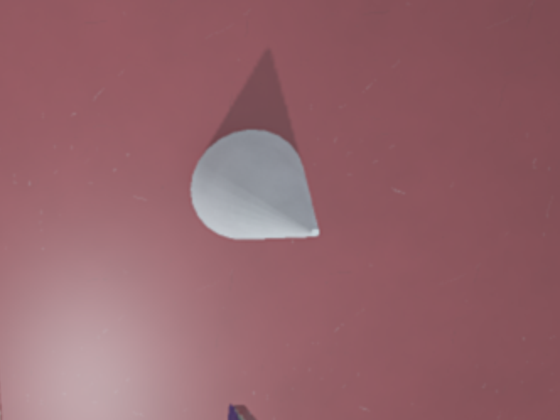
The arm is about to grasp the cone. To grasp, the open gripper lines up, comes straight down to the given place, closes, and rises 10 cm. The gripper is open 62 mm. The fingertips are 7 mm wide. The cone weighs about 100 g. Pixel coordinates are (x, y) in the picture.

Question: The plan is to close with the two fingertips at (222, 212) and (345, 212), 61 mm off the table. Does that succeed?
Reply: Yes.
